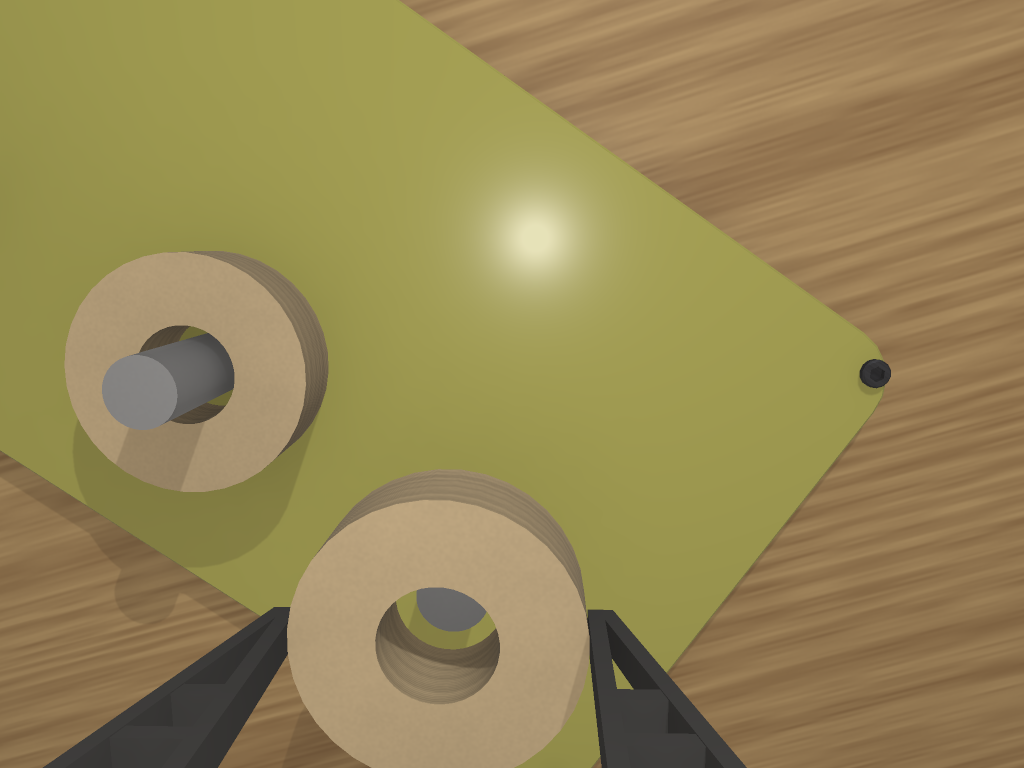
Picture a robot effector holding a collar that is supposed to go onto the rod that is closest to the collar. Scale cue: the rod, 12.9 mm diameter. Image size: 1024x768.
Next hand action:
It's lined up and straight, so push it straight on.
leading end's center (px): [450, 597]
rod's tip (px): [452, 597]
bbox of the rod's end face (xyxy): [416, 562, 489, 631]
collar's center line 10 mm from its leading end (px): [443, 623]
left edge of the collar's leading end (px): [320, 567]
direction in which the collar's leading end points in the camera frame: [0.04, -0.16, 0.99]

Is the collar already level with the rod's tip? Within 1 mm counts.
yes
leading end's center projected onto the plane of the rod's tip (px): [450, 596]
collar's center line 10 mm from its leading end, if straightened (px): [444, 624]
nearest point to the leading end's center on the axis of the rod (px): [452, 598]
